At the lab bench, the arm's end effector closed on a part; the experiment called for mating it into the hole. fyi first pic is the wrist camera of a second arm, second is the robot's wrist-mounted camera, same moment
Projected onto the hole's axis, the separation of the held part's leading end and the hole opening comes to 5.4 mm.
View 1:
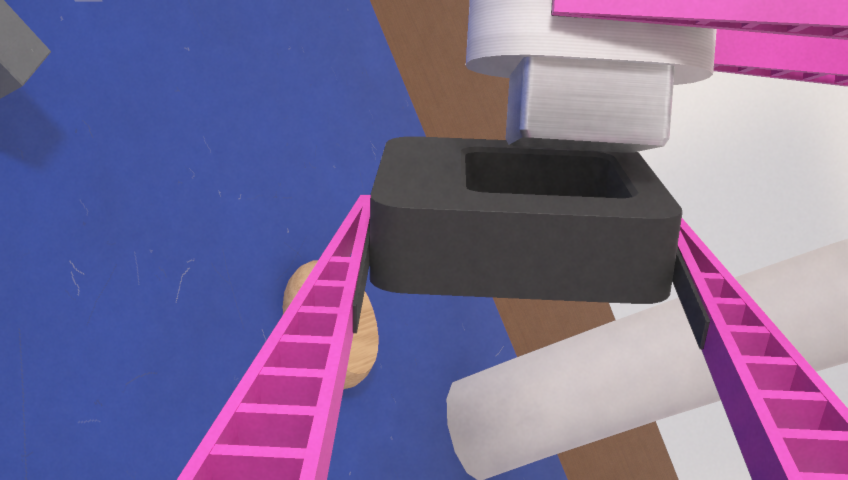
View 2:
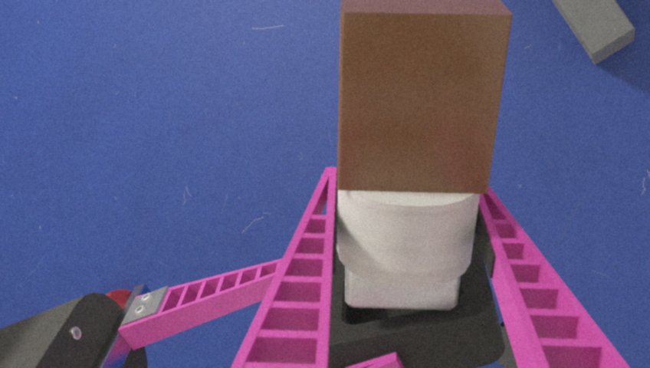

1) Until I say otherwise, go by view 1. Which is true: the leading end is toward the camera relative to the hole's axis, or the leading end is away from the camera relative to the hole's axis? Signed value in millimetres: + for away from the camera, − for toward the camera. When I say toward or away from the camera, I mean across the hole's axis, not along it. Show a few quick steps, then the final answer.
View 1: leading end at (581, 145), hole at (543, 170)
View 2: leading end at (397, 277), hole at (399, 277)
Let g be the gap along the axis, d the offset away from view 1's camera, and s the offset to the right in view 1
s ≈ 7.3 mm
In view 1 it looks 5.6 mm out along the axis: 0.96 g + 0.27 d - 0.01 s = 5.6
In view 2 it looks -0.5 mm across the axis (right is positive): 0.96 d - 0.28 s = -0.5
Solving: g = 5.5 mm, d = 1.6 mm
Answer: 1.6
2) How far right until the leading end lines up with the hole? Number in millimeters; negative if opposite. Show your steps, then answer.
Leading end at (581, 145), hole at (543, 170)
Gap along the axis ≈ 5.4 mm
Pushed straight in, it lands at (578, 170)
Its miss has a component of 35.1 px right
Scale that way ≈ 4.83 px/mm
Offset = 35.1 / 4.83 = 7.3 mm
Answer: -7.3
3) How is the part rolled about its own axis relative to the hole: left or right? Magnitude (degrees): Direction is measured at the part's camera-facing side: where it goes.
right, 1°
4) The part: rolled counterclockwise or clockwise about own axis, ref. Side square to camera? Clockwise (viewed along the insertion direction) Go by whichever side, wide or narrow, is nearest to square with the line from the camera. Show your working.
Across its leading end, its midline runs from (514, 141) to (647, 149)
Square to the camera, that would run from (514, 142) to (649, 149)
So it's rolled about 10° counterclockwise
Answer: counterclockwise
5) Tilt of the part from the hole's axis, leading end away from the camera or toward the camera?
toward
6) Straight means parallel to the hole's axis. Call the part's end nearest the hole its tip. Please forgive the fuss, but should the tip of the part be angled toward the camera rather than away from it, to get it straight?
No
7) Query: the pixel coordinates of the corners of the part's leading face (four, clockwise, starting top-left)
(507, 145), (522, 137), (666, 145), (631, 153)
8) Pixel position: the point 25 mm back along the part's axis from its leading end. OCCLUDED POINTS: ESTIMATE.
(589, 23)
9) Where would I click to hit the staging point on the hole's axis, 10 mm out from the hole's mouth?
(547, 123)
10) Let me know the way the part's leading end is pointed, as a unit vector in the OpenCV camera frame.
[-0.06, 1.00, 0.05]
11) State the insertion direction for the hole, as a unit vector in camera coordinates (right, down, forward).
[-0.03, 0.93, 0.36]
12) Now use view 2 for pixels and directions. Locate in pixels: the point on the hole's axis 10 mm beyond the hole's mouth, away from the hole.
(390, 249)
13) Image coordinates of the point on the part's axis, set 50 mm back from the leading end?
(409, 108)
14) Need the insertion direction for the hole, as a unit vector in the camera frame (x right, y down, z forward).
[0.30, 0.86, 0.41]
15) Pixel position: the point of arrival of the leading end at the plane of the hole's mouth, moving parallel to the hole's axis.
(402, 292)
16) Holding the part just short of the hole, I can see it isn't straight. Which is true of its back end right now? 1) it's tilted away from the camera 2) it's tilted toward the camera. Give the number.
2
